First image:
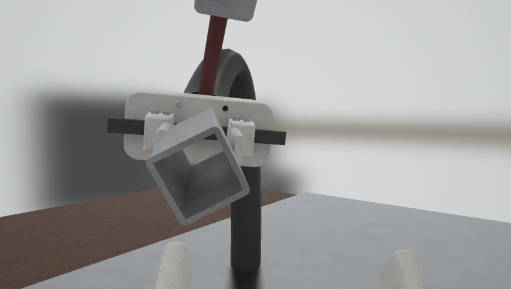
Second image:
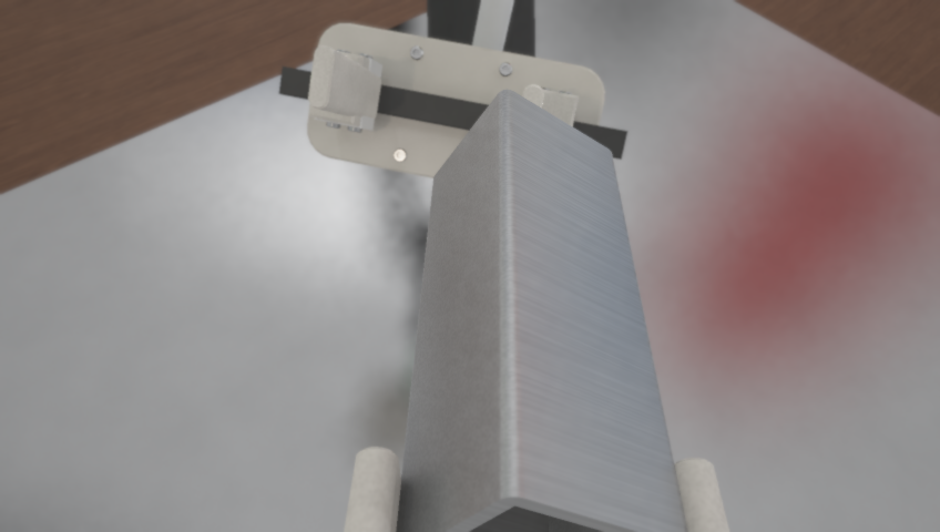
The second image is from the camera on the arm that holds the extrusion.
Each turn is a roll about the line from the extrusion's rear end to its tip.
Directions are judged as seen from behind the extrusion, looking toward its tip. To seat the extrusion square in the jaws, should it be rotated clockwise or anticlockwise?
Anticlockwise

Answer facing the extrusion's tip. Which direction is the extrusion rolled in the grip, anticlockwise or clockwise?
Anticlockwise
